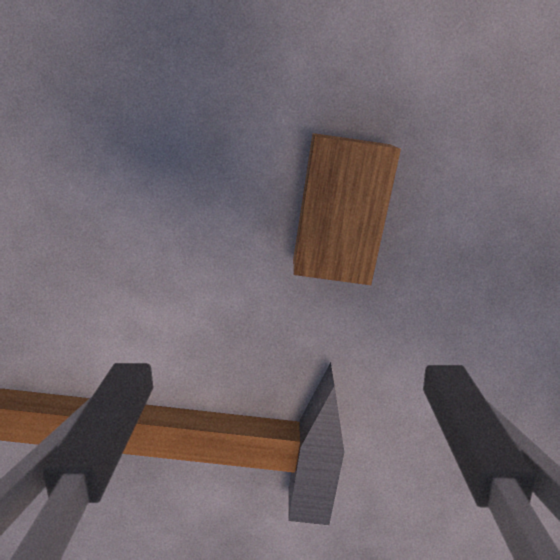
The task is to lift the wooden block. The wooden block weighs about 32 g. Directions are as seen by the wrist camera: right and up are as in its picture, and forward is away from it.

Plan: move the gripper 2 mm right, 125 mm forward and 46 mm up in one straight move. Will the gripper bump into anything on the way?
Yes

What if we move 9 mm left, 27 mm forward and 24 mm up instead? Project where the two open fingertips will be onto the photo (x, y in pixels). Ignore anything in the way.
(147, 274) and (365, 275)

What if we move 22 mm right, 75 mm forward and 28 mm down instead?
(260, 408) and (421, 410)

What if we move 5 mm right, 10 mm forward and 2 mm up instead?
(181, 361) and (430, 362)

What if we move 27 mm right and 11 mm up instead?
(267, 329) and (539, 331)

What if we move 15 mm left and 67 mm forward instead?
(158, 340) and (328, 341)

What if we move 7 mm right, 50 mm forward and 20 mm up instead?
(211, 287) and (399, 287)

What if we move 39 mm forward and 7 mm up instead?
(185, 328) and (386, 329)

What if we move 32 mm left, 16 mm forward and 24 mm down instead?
(48, 454) and (283, 456)
